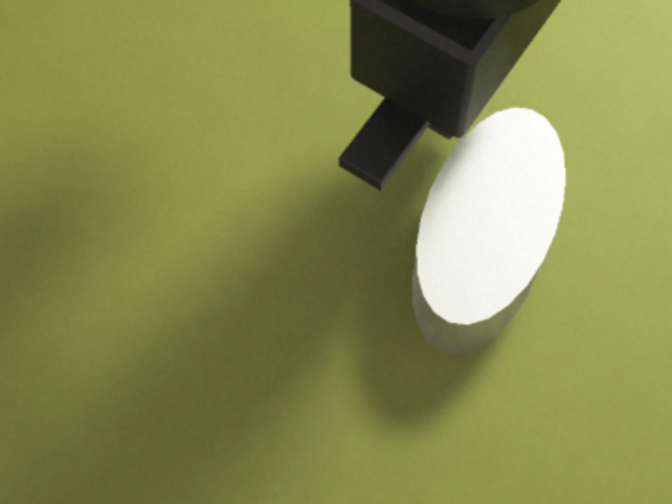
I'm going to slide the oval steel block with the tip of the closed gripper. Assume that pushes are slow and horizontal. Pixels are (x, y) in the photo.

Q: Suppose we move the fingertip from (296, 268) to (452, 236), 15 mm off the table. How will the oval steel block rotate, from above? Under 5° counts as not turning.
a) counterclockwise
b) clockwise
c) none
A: c

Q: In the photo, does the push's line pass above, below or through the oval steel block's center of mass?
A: Through it

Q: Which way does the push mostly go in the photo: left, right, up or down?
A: right
